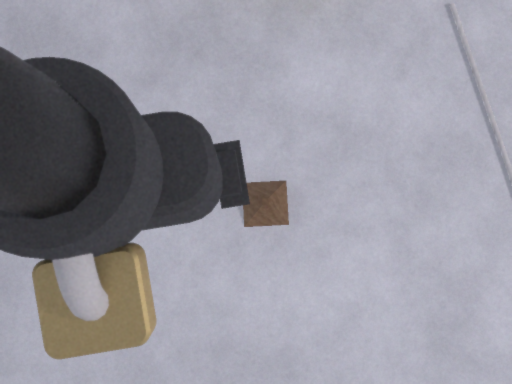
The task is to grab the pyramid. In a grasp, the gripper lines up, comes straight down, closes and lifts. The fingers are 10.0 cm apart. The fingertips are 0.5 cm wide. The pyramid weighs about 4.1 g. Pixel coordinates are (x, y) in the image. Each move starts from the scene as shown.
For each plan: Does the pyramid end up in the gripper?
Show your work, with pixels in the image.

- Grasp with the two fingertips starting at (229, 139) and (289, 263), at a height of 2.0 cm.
Way in: clear.
Between the pads: nothing. They close 0.5 cm short of it.
Answer: No.

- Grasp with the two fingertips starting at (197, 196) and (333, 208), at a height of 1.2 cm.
Way in: clear.
The fingers overlap it by 0.4 cm from their tips.
They meet a corner or a slope.
That's too steep for friction to hold.
Answer: No.
